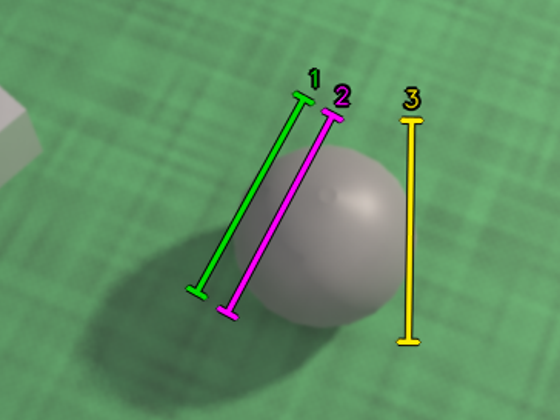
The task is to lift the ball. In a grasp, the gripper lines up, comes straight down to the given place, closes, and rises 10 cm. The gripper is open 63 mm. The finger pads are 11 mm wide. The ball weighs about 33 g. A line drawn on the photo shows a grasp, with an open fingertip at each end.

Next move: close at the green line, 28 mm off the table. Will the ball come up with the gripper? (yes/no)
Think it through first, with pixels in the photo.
Open fingertips: (196, 292) and (303, 98)
Way in: clear.
The fingers overlap it by 13 mm from their tips.
They meet a corner or a slope.
That's too steep for friction to hold.
Answer: no
